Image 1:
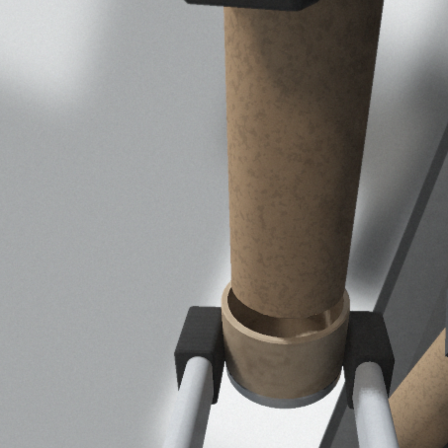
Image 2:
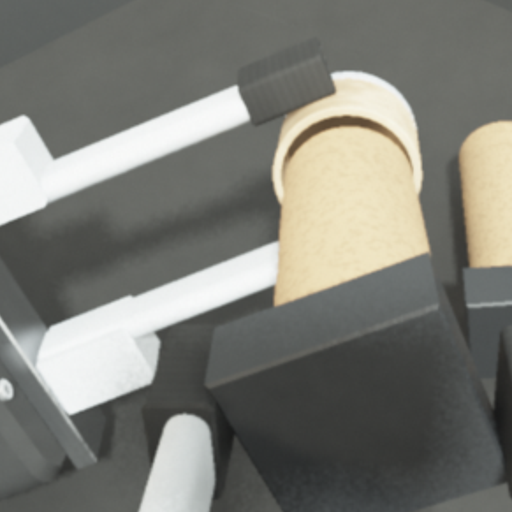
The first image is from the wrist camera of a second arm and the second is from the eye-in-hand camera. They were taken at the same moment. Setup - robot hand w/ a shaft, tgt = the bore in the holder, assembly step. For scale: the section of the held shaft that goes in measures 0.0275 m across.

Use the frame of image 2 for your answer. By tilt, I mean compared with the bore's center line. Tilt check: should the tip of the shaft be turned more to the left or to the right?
right

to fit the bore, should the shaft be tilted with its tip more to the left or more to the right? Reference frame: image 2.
right

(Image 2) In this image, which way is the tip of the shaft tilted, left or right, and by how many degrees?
Left, 3 degrees
